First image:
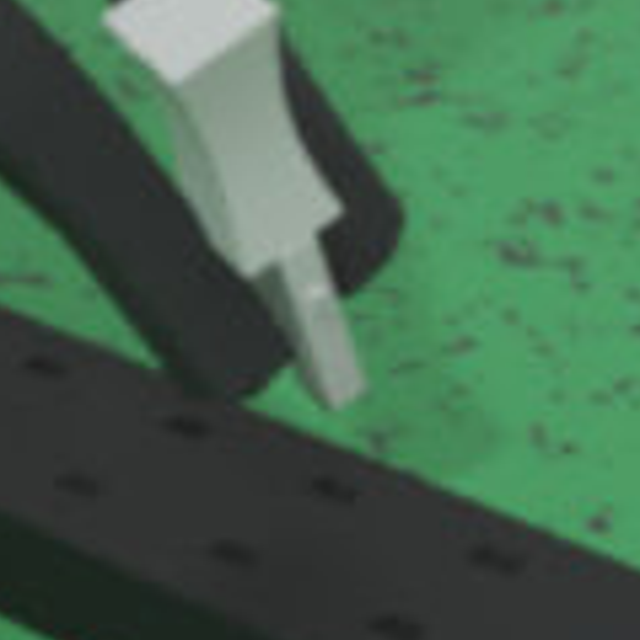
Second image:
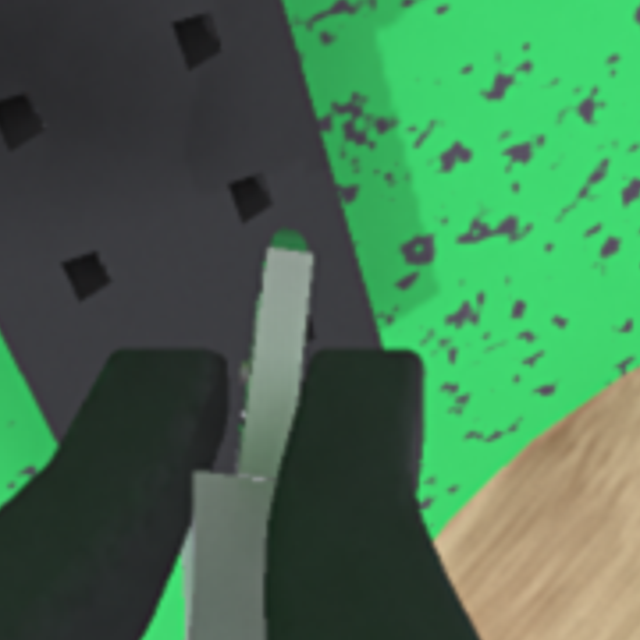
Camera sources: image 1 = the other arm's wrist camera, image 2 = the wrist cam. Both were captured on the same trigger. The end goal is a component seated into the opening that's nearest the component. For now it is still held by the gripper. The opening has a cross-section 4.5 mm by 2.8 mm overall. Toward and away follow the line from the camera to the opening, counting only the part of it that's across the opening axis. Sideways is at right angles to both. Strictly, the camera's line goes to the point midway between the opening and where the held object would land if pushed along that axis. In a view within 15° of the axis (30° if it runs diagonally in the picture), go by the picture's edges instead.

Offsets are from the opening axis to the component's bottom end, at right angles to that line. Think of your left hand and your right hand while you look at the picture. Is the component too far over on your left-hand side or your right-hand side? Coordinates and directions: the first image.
It's too far over on the left-hand side.
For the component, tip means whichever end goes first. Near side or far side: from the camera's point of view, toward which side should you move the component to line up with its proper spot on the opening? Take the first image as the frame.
Near side
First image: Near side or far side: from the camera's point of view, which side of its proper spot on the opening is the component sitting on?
Far side
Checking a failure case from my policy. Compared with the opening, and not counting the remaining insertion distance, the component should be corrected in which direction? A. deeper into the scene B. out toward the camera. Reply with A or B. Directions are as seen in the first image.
B
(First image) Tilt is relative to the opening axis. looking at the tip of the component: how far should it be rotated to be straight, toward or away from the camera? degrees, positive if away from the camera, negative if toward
-26°
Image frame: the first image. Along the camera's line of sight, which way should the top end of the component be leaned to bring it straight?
Away from the camera
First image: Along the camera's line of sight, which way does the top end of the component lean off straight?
Toward the camera
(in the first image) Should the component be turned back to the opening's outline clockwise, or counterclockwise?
counterclockwise
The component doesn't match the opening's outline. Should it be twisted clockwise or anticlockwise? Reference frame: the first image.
anticlockwise
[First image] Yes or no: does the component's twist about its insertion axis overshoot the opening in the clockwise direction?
Yes
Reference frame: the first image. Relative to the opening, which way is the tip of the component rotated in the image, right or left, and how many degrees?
Right, 15 degrees
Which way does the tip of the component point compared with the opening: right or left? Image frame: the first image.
Right
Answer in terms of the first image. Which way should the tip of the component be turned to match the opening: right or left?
Left
